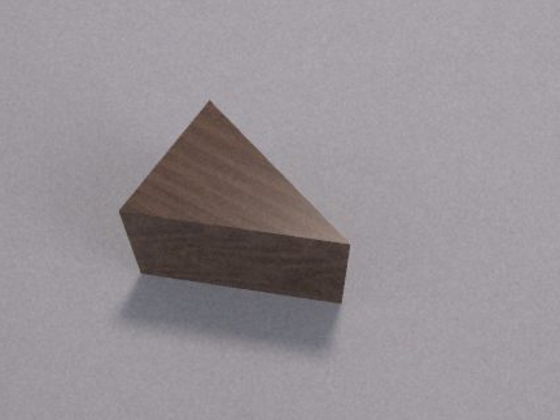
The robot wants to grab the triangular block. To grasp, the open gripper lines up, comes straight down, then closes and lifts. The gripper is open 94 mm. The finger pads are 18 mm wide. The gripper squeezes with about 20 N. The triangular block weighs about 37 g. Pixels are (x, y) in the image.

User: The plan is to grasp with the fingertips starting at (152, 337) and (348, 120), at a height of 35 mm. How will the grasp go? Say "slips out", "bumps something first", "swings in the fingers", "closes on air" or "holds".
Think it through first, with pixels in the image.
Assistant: Way in: clear.
The fingers overlap it by 4 mm from their tips.
Width at the pads: 28 mm
Once gripped, the pads press on it about 20° from head-on.
Weight: about 37 g
Center of mass: (228, 216), 14 mm horizontally from the middle of where it's gripped
The pads can hold that.
Answer: holds
